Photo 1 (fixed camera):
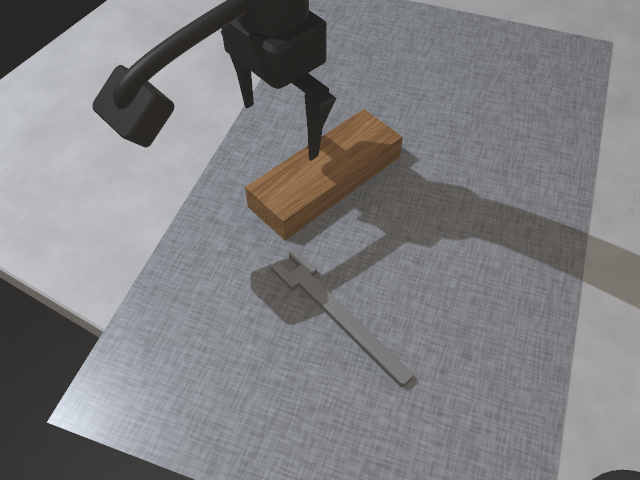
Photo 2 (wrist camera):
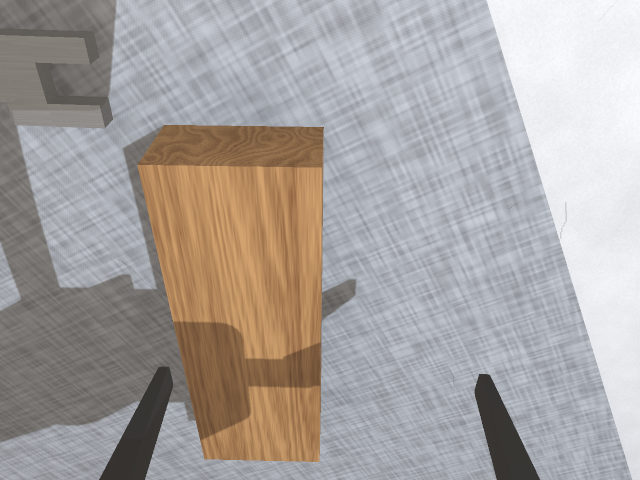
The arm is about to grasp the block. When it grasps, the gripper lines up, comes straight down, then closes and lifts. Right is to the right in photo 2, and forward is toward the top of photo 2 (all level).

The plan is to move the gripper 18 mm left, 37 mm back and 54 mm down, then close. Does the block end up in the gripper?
Yes

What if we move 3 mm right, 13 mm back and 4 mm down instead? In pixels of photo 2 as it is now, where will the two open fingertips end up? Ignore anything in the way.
(190, 392) and (476, 398)

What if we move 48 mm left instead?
(7, 371) and (310, 379)
